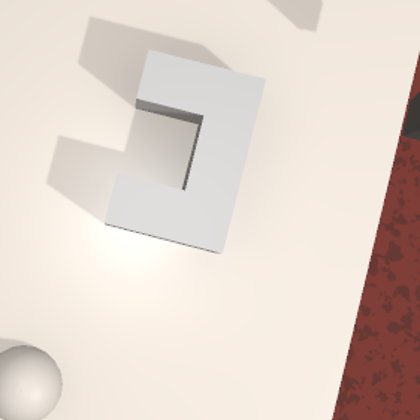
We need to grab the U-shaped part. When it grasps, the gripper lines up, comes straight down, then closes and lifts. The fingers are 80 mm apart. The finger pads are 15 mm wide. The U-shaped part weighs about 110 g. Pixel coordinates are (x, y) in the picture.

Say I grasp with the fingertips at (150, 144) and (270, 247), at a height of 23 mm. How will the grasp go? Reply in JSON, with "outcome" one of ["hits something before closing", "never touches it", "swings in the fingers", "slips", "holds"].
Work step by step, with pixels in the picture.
Way in: clear.
The fingers overlap it by 8 mm from their tips.
Width at the pads: 35 mm
Once gripped, the pads press on it about 15° from head-on.
Weight: about 110 g
Center of mass: (191, 156), 23 mm horizontally from the middle of where it's gripped
The pads can hold that.
Answer: {"outcome": "holds"}
